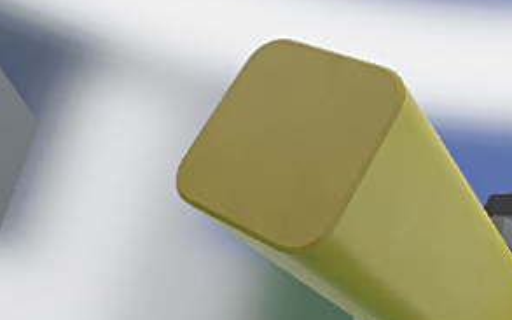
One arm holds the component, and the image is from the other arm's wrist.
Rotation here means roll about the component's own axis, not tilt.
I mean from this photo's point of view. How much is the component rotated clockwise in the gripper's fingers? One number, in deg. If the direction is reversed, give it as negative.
14
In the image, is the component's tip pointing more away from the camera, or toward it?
toward
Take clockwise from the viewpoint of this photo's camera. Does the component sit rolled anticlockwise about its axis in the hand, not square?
no
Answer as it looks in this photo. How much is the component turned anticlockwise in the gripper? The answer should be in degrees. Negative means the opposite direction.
-14
